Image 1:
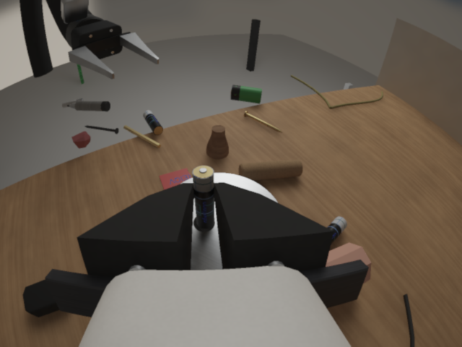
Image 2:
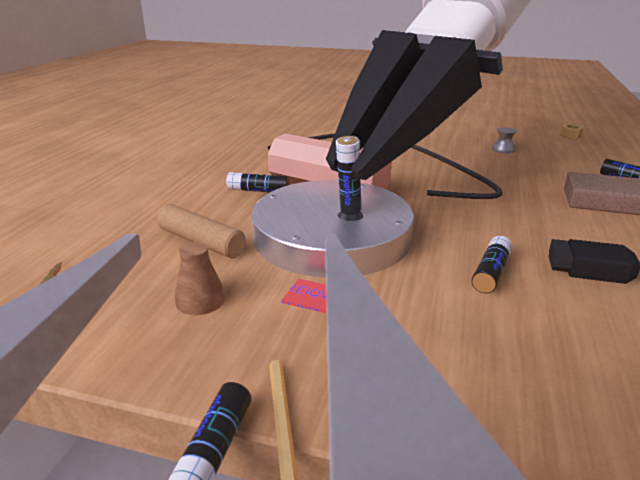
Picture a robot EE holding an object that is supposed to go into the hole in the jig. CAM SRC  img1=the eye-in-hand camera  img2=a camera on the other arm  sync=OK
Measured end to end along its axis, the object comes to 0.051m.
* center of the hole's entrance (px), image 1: (204, 222)
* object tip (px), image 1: (205, 222)
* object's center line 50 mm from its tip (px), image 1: (203, 171)
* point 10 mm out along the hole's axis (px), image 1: (203, 215)
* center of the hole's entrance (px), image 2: (350, 215)
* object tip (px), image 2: (350, 209)
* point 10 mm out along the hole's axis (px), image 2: (351, 201)
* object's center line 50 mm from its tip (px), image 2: (347, 140)
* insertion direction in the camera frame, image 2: [0.00, 0.88, 0.48]
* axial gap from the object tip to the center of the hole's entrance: 3.2 mm
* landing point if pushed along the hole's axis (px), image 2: (350, 213)
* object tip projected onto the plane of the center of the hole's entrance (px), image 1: (205, 224)
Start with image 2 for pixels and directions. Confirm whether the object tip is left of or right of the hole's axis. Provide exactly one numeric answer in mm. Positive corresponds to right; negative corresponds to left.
0.1
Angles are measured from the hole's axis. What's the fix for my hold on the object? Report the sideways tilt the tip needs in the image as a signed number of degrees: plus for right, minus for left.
-4°
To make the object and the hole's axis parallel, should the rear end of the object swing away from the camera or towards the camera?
away
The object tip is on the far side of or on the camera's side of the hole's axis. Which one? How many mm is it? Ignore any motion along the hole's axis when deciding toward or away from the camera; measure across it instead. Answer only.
far side, 2.1 mm
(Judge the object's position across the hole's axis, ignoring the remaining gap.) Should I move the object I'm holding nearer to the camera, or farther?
I should move it nearer.
